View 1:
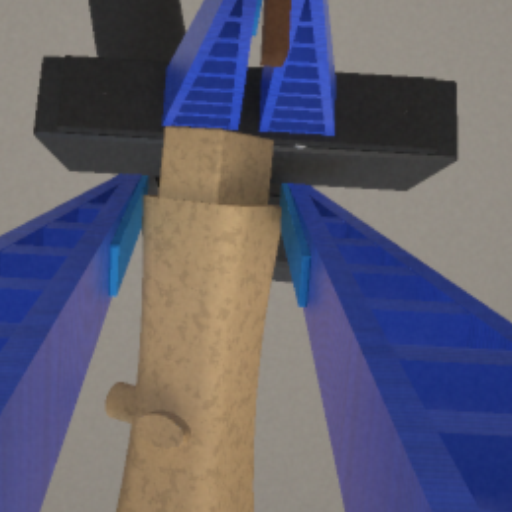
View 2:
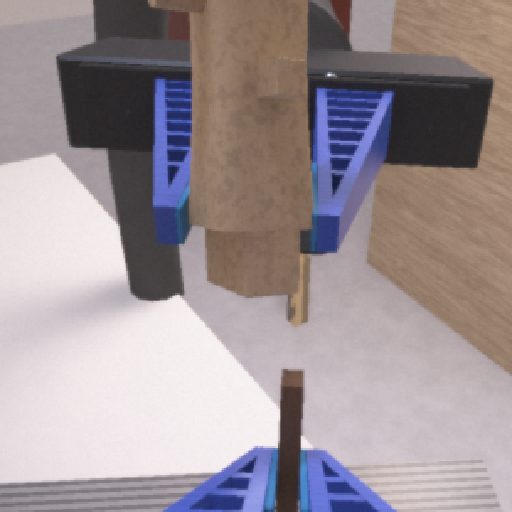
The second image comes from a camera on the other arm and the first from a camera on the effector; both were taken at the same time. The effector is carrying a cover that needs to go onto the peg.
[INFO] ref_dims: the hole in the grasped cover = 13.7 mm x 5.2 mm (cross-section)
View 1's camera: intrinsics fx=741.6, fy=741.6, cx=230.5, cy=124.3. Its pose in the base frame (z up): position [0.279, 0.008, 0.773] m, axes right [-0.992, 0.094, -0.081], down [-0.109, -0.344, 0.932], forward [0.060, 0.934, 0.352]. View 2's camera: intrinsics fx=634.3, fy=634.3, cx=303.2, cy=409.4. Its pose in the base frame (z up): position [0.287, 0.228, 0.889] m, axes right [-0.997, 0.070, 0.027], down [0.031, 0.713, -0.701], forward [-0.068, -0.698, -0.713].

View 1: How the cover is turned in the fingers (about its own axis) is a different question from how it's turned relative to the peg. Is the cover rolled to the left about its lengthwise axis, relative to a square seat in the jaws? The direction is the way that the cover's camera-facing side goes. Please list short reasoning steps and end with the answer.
Across its leading end, its midline runs from (193, 131) to (250, 135)
Square in the fingers, that would run from (189, 130) to (254, 136)
So it's rolled about 29° to the left
Answer: Yes

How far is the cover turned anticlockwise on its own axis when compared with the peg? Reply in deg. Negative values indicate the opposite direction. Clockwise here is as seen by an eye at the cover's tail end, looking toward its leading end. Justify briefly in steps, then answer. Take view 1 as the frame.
Across its leading end, its midline runs from (193, 131) to (250, 135)
Matched to the peg, that would run from (189, 130) to (254, 136)
So it's rolled about 29° anticlockwise
Answer: 29

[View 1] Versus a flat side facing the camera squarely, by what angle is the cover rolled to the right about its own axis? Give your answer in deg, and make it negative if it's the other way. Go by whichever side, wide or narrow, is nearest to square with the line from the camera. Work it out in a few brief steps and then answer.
Across its leading end, its midline runs from (193, 131) to (250, 135)
Square to the camera, that would run from (189, 130) to (254, 136)
So it's rolled about 29° to the left
Answer: -29

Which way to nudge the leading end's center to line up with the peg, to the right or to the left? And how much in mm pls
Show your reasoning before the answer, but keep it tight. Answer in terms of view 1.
Leading end at (221, 133), peg at (273, 59)
Gap along the axis ≈ 15.2 mm
Pushed straight on, it lands at (227, 45)
Its miss has a component of 47.5 px to the left
Scale that way ≈ 5.62 px/mm
Offset = 47.5 / 5.62 = 8.5 mm
Answer: Right, 8.5 mm

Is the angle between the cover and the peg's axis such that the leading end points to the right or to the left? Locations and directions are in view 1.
Right

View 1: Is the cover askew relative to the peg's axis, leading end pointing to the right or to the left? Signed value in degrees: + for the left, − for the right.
-2

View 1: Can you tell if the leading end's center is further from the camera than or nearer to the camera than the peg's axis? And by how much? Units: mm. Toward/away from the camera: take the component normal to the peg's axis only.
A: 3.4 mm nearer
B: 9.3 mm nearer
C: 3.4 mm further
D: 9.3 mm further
B

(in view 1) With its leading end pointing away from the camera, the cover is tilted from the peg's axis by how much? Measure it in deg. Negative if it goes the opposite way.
-3

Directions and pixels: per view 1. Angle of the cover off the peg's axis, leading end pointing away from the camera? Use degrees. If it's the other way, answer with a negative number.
-3
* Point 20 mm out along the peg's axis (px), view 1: (268, 167)
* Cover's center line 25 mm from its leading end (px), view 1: (207, 282)
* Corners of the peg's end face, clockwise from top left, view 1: (264, 51), (288, 52), (282, 67), (260, 65)
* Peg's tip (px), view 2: (292, 377)
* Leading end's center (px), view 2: (251, 287)
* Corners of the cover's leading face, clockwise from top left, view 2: (205, 281), (255, 277), (300, 293), (245, 298)
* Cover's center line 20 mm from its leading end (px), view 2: (249, 177)
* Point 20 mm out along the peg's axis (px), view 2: (297, 268)
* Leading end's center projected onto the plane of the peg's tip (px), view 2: (249, 364)

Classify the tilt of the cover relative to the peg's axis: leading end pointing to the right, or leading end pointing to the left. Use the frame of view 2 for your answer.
Right

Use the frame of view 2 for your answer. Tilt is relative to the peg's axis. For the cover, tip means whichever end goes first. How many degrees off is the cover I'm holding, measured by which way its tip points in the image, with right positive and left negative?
2°
